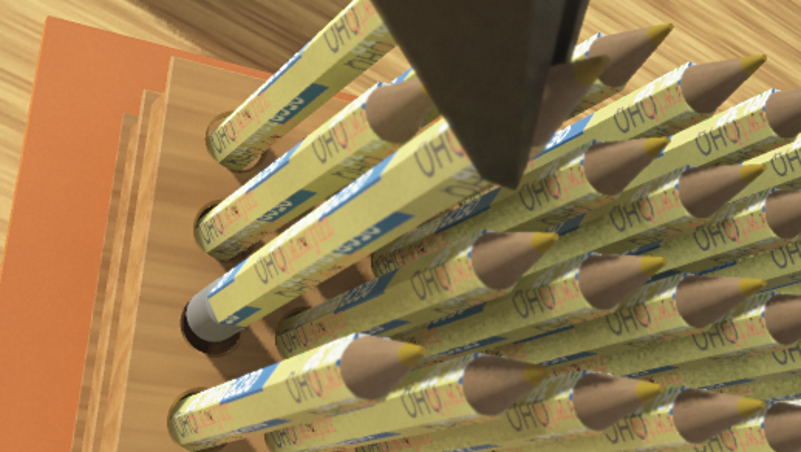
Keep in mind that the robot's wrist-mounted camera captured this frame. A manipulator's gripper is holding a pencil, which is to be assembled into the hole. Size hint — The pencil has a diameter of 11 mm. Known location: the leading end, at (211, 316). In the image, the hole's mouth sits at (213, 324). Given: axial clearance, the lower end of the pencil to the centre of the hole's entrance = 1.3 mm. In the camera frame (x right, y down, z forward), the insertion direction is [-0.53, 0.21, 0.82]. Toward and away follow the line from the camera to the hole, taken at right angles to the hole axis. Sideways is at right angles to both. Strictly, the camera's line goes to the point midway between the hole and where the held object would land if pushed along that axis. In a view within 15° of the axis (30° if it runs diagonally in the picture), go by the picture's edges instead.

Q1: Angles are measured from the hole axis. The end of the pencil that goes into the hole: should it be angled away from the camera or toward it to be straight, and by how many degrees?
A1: Away from the camera, 2°
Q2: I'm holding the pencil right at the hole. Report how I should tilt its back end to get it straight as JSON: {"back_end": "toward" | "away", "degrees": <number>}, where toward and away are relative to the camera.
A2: {"back_end": "toward", "degrees": 2}
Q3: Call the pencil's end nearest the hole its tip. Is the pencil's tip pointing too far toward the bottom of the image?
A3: Yes
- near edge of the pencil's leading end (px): (193, 326)
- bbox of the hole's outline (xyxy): [183, 294, 243, 354]
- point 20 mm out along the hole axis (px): (245, 308)
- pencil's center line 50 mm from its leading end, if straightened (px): (299, 269)
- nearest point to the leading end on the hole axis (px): (215, 323)
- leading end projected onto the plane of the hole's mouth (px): (210, 317)
